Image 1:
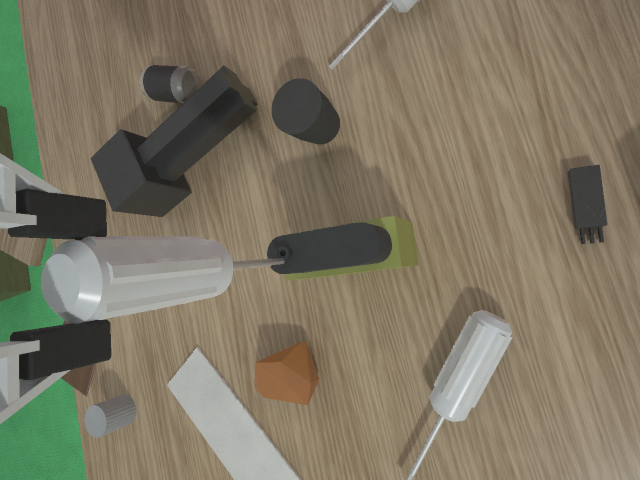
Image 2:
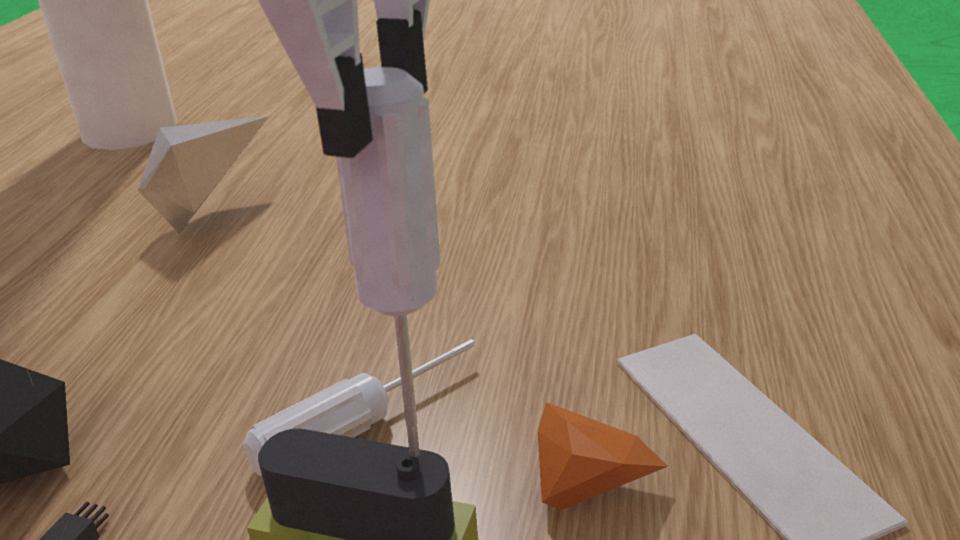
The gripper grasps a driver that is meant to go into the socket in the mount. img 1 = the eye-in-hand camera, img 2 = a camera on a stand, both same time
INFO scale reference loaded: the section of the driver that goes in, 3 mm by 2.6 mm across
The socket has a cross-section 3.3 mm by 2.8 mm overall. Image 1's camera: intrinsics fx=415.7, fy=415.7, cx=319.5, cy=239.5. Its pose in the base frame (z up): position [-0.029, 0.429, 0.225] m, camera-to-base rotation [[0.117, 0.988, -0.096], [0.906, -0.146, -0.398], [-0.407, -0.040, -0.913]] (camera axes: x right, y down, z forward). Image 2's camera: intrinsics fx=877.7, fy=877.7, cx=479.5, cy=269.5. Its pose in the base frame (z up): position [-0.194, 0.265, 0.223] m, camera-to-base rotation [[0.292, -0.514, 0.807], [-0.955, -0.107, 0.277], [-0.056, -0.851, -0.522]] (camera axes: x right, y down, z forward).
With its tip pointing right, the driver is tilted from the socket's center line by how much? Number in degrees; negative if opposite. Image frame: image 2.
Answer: -1.1
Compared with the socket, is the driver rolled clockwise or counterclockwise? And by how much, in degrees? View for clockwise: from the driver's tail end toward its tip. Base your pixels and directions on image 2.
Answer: Can't tell exactly from this view: somewhere between 8.0° clockwise and 21.0° counterclockwise. I'd look again from closer, or from another side.
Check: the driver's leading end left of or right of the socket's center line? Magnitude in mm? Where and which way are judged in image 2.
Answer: Right, 2.1 mm
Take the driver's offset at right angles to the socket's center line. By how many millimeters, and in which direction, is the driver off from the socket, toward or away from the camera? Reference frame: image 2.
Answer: 2.8 mm away from the camera
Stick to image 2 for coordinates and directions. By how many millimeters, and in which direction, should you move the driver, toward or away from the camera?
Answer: 2.8 mm toward the camera
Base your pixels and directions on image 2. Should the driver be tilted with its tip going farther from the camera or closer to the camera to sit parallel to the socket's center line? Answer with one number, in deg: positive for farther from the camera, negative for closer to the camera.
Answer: 2.2
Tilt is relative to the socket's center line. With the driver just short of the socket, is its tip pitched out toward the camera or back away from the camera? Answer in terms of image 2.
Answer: Out toward the camera
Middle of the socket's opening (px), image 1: [282, 253]
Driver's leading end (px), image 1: [282, 261]
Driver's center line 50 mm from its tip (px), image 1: [208, 268]
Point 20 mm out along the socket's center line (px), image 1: [258, 252]
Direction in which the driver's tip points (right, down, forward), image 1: [0.40, 0.00, 0.92]
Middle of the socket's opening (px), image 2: [407, 463]
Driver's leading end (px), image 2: [414, 453]
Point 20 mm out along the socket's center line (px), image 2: [399, 402]
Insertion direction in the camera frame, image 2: [0.06, 0.85, 0.52]
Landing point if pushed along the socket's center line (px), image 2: [414, 454]
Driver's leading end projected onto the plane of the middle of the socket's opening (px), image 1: [282, 261]
